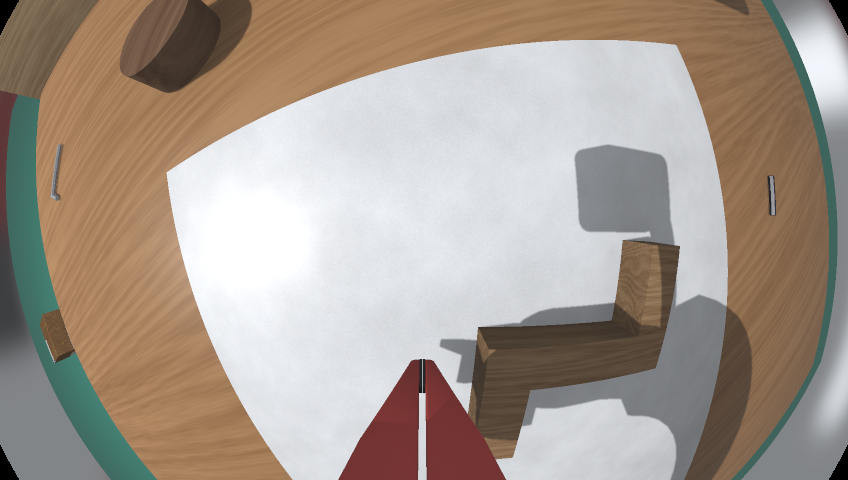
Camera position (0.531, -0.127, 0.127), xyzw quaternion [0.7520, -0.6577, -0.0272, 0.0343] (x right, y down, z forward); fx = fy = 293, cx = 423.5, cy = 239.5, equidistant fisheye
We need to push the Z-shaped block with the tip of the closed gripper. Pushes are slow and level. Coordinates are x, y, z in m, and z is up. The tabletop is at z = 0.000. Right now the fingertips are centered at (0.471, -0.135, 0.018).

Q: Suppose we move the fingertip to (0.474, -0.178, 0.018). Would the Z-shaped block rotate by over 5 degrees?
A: No.

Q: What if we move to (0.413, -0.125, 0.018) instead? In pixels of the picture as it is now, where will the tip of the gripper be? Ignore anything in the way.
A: (386, 452)

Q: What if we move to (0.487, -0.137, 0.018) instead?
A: (432, 328)

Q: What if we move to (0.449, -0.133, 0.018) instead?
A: (411, 401)

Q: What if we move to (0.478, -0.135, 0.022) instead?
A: (424, 351)
